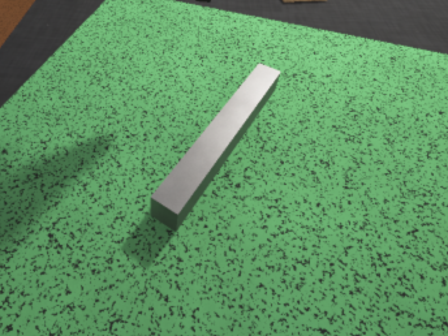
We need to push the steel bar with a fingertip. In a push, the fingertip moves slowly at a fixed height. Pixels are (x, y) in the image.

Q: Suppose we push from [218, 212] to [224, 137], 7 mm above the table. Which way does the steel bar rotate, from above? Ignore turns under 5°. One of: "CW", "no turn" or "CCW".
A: CW
